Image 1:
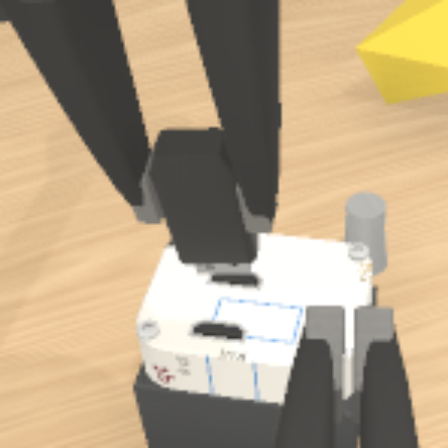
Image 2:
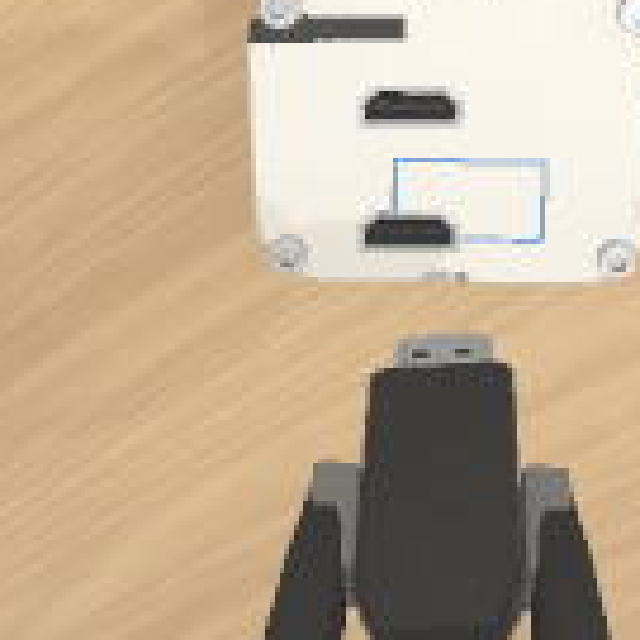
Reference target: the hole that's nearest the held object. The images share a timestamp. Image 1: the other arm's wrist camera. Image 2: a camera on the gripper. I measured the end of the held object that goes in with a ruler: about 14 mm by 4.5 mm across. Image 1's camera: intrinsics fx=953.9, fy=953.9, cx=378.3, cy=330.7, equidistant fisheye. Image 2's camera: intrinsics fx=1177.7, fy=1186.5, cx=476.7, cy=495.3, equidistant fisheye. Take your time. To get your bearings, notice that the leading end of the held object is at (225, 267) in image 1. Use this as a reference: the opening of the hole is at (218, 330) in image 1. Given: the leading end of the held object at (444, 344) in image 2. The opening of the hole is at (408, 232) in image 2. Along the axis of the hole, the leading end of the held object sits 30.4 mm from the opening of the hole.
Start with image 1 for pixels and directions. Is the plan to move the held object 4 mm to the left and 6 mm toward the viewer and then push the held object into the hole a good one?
No. That move goes the wrong way. Swing the held object's tail end 5.9° to the right and 13.5° away from the viewer, pivoting on its tip. Roll it 7.0° clockwise, as seen from its tail end. Move the held object 4 mm to the left and 6 mm away from the viewer. Then guide it straight in.
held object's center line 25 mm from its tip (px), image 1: (208, 210)
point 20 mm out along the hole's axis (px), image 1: (212, 280)
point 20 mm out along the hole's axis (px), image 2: (406, 283)
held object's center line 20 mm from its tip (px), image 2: (441, 447)
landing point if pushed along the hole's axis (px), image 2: (442, 259)
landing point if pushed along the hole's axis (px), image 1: (233, 345)

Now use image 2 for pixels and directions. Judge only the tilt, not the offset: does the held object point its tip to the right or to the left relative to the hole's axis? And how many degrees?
1.3° right
